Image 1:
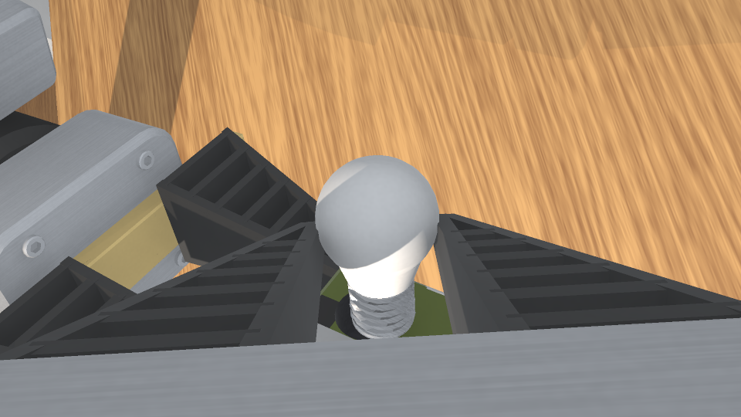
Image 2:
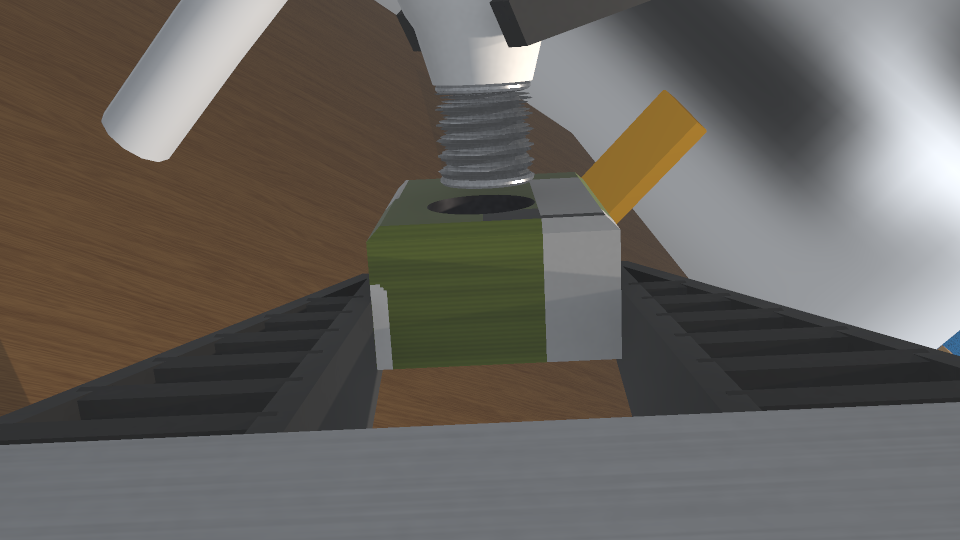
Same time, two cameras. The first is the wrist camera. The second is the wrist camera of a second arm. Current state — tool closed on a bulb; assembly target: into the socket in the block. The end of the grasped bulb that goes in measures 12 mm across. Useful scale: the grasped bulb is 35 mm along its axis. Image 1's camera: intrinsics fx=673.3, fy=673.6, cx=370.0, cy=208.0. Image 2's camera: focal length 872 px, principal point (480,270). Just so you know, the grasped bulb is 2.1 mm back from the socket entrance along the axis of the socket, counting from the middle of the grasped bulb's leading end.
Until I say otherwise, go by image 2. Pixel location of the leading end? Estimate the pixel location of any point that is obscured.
(487,181)
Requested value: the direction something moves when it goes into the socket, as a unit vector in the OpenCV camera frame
[0.05, 0.97, 0.25]
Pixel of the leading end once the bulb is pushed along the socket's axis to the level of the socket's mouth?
(488,198)
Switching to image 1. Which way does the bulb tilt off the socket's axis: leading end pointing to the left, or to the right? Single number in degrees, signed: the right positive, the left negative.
0
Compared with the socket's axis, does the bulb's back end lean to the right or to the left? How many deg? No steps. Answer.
0 degrees
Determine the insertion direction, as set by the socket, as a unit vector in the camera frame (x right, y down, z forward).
[0.05, 0.75, 0.66]
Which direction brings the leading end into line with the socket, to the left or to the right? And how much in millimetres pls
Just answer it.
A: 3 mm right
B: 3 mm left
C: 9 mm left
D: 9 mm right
B
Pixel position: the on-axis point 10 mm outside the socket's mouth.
(366,277)
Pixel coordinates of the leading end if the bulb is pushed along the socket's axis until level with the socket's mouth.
(383,323)
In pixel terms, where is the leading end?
(383,316)
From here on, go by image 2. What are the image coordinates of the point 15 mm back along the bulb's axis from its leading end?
(481,56)
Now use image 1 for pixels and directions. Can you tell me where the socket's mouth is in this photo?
(368,313)
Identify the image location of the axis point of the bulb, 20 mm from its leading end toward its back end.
(378,238)
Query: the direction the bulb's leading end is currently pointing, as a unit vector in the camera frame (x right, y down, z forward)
[0.05, 0.75, 0.66]
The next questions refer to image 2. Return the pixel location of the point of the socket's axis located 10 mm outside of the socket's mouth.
(476,119)
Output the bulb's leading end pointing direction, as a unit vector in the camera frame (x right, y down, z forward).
[0.05, 0.97, 0.25]
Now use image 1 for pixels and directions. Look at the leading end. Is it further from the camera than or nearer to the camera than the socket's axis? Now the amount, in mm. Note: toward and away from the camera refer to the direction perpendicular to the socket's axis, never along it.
3 mm nearer
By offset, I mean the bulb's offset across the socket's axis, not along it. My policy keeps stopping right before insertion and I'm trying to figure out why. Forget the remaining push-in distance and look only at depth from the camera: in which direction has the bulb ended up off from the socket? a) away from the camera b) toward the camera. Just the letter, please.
b
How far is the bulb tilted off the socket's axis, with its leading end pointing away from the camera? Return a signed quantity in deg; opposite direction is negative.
0
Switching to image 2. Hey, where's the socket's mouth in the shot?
(481,204)
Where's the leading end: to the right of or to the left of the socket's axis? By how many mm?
1 mm right
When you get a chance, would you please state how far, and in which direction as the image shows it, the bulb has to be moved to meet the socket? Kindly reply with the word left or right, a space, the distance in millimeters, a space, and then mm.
left 1 mm
